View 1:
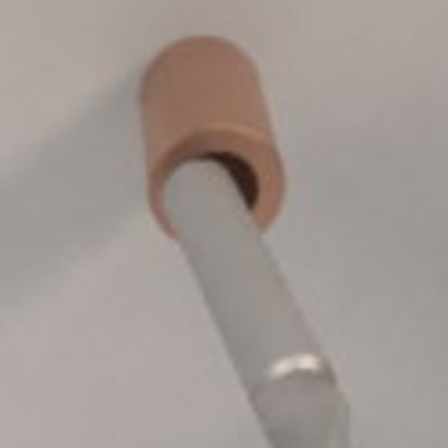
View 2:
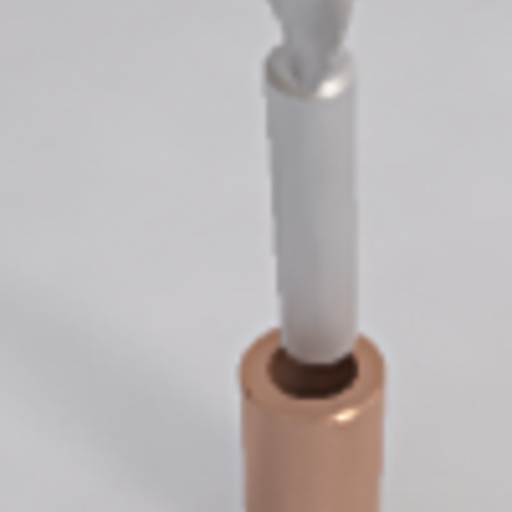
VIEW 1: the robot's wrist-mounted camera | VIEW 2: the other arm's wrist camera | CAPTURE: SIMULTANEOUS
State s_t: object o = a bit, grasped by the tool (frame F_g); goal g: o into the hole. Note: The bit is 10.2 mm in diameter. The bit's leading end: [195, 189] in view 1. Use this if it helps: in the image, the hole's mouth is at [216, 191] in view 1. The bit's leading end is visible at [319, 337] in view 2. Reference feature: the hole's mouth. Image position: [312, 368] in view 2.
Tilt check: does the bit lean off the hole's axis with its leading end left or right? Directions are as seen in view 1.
left
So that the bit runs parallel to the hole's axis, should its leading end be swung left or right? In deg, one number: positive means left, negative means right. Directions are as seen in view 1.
-8.9
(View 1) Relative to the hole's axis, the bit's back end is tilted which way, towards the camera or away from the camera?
away
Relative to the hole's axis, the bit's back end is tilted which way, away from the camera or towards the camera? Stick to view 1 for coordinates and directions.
away
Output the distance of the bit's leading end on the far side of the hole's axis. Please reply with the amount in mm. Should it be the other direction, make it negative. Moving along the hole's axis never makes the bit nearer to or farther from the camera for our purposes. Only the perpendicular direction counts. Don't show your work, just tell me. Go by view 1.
-2
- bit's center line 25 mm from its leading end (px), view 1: [240, 282]
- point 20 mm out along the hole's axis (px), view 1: [228, 257]
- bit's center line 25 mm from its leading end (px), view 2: [314, 212]
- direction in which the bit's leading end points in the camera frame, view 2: [0.00, 0.47, 0.88]
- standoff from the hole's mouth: 2 mm
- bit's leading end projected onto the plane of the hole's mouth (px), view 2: [319, 350]
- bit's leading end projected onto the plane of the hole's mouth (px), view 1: [194, 182]
